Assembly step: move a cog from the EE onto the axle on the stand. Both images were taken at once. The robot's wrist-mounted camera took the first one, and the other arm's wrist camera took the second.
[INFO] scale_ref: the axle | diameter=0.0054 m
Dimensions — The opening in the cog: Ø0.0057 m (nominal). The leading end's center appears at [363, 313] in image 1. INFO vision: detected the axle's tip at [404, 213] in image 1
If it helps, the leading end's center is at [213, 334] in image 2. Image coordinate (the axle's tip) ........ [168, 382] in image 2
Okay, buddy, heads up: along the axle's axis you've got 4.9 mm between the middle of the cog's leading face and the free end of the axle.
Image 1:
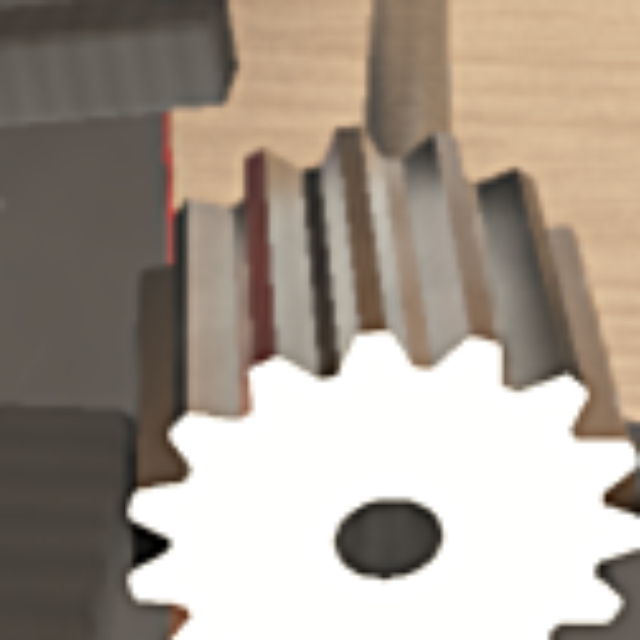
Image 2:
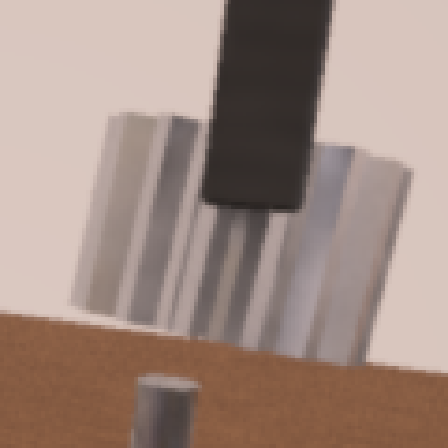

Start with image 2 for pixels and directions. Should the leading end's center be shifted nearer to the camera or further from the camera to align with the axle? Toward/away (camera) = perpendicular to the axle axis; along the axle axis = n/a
Further

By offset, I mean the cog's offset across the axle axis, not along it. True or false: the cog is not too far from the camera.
True

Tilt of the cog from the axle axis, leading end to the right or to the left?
Left

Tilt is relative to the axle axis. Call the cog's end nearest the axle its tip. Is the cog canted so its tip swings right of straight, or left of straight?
Left

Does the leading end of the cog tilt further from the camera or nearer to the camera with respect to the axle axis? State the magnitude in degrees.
6° nearer

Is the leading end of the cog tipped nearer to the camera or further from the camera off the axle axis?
Nearer

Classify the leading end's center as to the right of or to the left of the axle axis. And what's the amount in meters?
0.0033 m right

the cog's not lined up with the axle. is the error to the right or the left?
to the right
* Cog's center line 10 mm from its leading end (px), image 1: [378, 446]
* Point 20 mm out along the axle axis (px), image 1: [398, 444]
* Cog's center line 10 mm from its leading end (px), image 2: [240, 217]
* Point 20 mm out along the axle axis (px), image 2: [197, 149]
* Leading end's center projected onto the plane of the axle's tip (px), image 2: [205, 391]
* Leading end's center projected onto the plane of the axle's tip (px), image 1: [365, 261]

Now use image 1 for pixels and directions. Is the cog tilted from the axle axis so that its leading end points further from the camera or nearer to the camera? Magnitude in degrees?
6° nearer

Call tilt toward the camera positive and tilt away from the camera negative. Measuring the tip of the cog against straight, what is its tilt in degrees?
+6°
